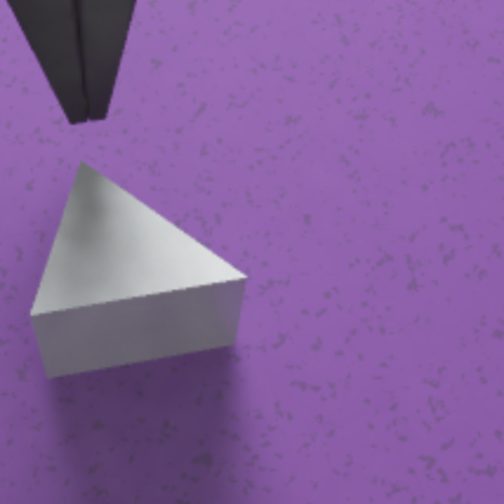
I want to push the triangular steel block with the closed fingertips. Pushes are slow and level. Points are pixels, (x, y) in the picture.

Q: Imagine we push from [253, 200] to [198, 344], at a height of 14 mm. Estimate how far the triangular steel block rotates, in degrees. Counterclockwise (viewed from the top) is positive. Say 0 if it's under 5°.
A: -44
